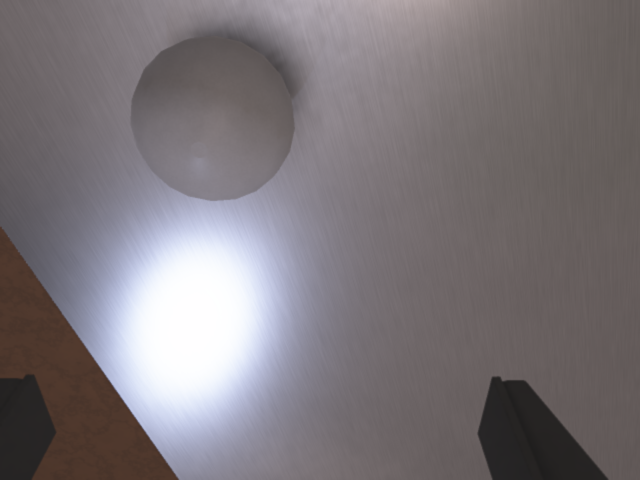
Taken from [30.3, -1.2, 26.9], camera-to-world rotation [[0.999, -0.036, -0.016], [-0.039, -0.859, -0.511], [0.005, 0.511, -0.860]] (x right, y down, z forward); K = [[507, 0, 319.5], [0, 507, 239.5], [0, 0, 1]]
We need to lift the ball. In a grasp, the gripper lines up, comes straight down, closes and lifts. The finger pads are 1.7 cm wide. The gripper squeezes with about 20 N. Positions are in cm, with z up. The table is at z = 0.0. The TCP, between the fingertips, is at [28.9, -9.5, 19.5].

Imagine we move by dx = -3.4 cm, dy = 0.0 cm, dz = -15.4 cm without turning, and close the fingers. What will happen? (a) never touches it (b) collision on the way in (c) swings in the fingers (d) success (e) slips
d

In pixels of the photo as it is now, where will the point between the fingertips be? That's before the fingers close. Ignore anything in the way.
[221, 148]

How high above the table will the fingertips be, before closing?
4.2 cm

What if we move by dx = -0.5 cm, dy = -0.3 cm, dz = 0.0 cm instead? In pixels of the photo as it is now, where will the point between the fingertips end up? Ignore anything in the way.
[243, 415]
